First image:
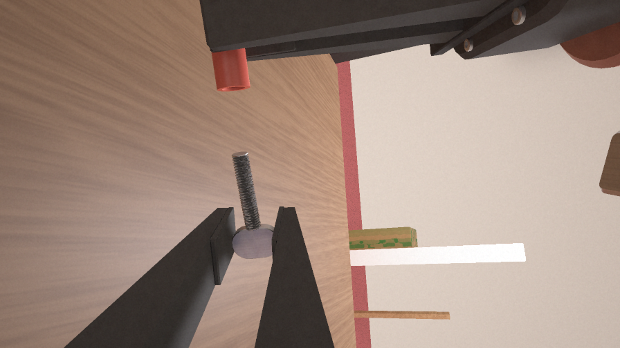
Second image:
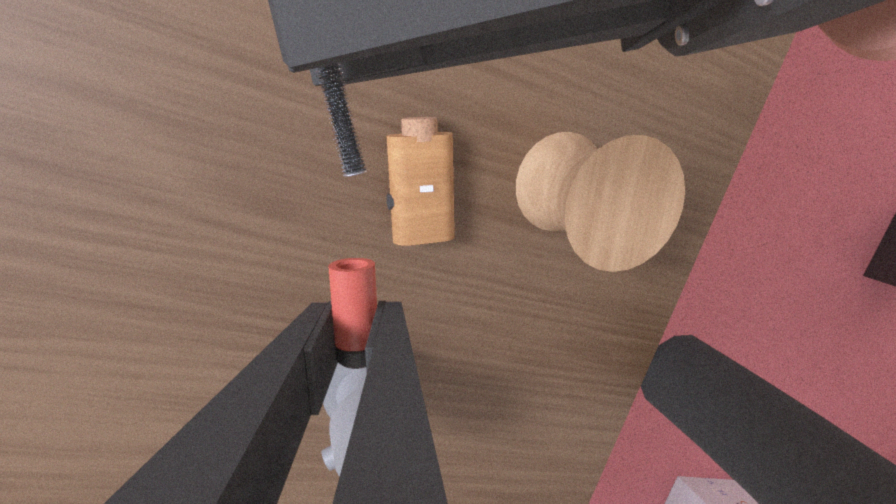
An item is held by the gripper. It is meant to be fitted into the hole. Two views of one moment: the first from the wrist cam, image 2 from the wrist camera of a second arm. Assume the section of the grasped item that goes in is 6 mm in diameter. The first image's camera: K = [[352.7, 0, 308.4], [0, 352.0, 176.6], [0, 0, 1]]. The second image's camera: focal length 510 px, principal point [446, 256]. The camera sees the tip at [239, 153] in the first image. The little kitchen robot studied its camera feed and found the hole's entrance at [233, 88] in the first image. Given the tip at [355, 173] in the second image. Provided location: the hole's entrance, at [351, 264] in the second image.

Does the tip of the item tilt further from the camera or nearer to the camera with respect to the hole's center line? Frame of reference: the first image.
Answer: Nearer
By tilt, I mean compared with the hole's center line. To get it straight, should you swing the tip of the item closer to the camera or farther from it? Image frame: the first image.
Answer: farther
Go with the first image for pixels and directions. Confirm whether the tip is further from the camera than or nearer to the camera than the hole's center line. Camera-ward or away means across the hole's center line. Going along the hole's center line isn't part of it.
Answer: Nearer
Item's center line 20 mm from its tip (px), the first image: [249, 205]
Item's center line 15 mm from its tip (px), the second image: [339, 110]
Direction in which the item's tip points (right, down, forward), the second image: [0.20, 0.94, 0.29]
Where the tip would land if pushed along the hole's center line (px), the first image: [230, 88]
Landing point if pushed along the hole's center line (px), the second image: [361, 263]
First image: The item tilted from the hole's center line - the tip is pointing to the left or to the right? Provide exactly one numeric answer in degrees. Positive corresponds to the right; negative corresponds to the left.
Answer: -2
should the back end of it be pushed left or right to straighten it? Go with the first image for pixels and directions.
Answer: left
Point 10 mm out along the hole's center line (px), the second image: [349, 225]
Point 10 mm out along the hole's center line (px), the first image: [237, 117]
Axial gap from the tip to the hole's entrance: 22.6 mm
